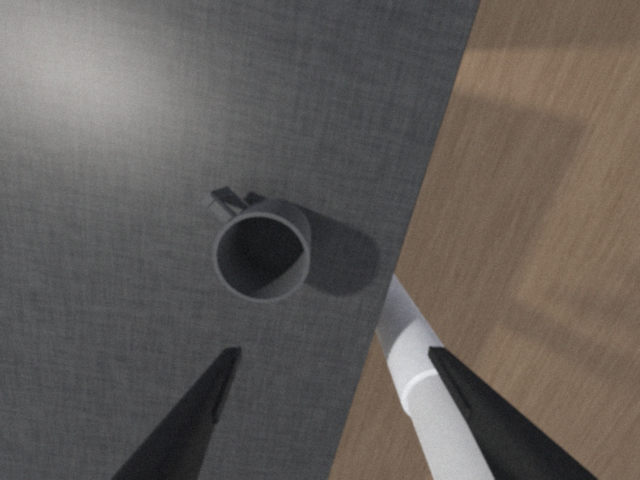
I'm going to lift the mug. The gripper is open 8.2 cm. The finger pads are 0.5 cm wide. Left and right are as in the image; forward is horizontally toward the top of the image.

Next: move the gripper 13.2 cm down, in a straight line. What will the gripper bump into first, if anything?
Nothing

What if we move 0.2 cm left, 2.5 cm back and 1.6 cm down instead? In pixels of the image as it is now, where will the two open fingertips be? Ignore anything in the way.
(250, 369) and (405, 368)
